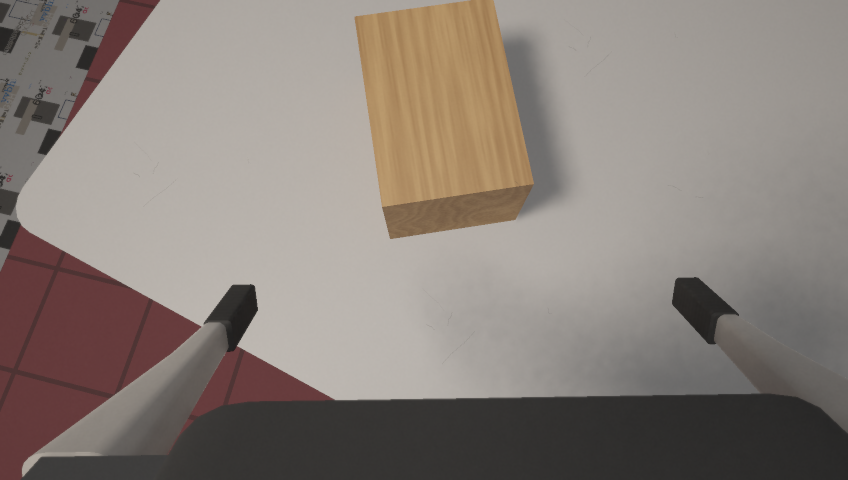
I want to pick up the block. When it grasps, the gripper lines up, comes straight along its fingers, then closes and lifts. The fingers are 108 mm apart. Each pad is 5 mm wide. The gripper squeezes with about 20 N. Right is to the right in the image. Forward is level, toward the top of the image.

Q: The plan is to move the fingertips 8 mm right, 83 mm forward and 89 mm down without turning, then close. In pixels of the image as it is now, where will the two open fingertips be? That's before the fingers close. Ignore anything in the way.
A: (347, 144) and (587, 141)

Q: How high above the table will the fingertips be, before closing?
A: 23 mm

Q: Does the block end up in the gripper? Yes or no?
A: Yes

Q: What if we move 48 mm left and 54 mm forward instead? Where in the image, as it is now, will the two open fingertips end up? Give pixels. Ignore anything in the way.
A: (104, 109) and (483, 103)

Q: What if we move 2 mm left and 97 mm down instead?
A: (319, 333) and (572, 329)

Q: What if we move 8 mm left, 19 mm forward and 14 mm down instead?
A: (248, 241) and (617, 235)

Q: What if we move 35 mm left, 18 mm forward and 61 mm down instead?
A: (214, 276) and (504, 272)

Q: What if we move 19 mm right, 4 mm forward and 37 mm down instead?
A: (349, 302) and (681, 297)

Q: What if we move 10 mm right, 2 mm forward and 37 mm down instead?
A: (320, 308) and (653, 303)

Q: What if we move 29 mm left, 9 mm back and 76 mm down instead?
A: (236, 352) and (516, 348)

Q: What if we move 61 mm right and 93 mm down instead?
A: (468, 332) and (727, 328)
